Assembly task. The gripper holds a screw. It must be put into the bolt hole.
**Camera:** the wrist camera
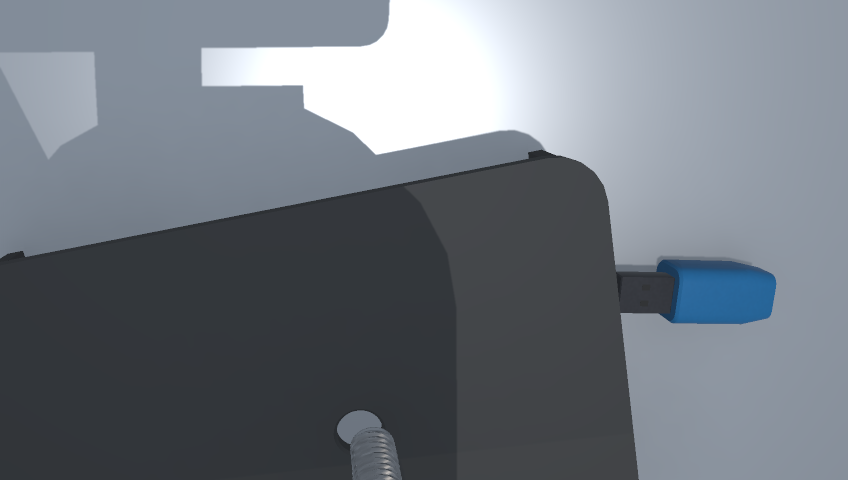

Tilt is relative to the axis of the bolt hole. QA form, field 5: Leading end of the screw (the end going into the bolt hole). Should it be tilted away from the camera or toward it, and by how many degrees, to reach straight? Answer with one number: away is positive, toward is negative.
6°
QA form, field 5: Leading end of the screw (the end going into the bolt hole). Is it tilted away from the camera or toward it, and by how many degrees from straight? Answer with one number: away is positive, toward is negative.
-6°
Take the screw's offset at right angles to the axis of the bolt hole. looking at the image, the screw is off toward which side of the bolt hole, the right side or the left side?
the right side
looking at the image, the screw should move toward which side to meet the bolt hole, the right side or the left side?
the left side
